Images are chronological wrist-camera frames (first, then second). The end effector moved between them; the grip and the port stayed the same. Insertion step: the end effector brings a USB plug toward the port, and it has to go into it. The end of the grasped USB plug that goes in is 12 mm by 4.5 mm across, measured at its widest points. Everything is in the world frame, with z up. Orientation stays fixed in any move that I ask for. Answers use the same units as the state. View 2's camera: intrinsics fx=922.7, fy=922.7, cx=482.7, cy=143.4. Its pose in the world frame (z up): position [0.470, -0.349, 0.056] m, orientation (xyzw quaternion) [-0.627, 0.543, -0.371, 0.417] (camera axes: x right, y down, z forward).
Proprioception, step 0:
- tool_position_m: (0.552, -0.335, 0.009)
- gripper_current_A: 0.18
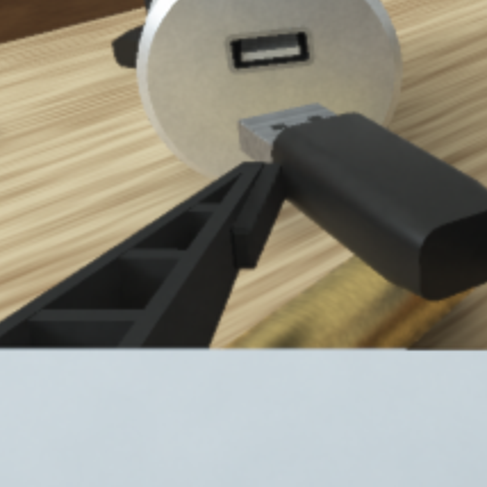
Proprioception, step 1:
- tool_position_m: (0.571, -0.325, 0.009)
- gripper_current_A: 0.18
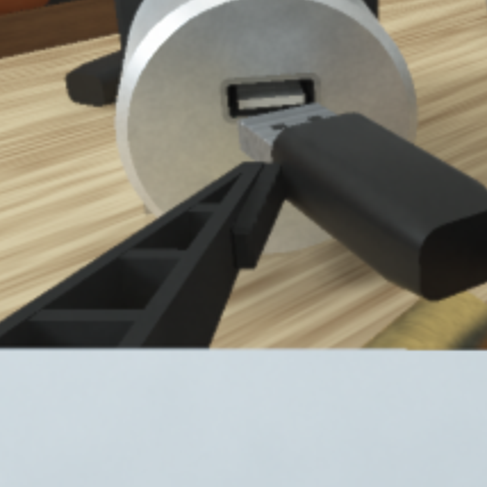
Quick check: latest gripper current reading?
0.18 A

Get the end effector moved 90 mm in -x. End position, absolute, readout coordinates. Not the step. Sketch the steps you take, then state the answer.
Now at (0.571, -0.325, 0.009)
Move by (-0.090, 0.000, 0.000)
x: 0.571 - 0.090 = 0.481
y: -0.325 + 0.000 = -0.325
z: 0.009 + 0.000 = 0.009
=> (0.481, -0.325, 0.009)
